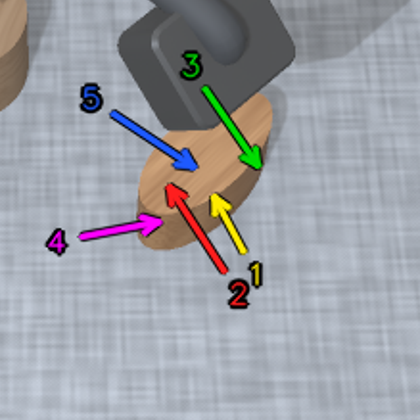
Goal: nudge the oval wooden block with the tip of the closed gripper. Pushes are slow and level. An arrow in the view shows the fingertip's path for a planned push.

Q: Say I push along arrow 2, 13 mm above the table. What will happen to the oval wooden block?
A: It slides, and turns clockwise by about 20° (seen from above).
